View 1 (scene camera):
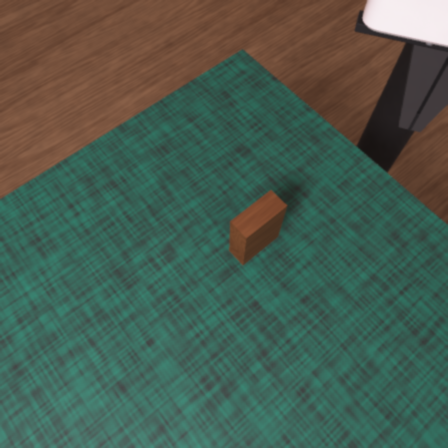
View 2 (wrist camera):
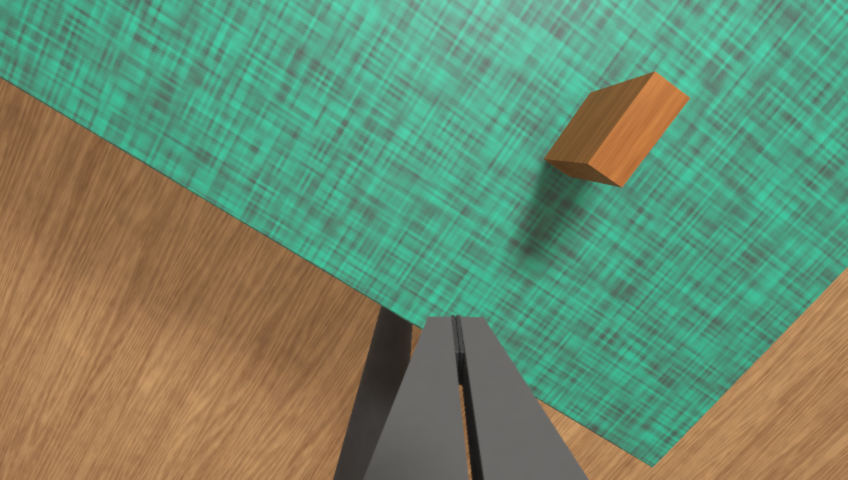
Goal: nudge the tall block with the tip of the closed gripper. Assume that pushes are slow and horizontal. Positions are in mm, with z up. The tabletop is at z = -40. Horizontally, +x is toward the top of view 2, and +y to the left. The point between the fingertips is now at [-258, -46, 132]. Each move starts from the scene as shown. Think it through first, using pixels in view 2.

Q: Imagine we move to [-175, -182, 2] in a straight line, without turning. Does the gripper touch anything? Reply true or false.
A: Path of the gripper's tip: [454, 330] to [666, 103]
Height above the table: 172 mm to 42 mm
After 149 mm, a finger hits the tall block at [627, 153].
Answer: true

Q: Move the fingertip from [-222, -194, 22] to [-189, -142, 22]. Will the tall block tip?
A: Center of mass: [603, 133]
Path: [694, 184] to [613, 125]
The push is 62 mm up, and the edge of the base is 12 mm past the center of mass.
Tipping takes table friction over about 0.2, and most tables have more.
Answer: Yes

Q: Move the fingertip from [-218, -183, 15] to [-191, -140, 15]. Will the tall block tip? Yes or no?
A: Center of mass: [603, 133]
Path: [669, 178] to [603, 130]
The push is 55 mm up, and the edge of the base is 12 mm past the center of mass.
Tipping takes table friction over about 0.2, and most tables have more.
Answer: Yes

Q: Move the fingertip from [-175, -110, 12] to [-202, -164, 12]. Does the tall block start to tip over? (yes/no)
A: Center of mass: [603, 133]
Path: [551, 102] to [638, 150]
The push is 52 mm up, and the edge of the base is 12 mm past the center of mass.
Tipping takes table friction over about 0.2, and most tables have more.
Answer: yes
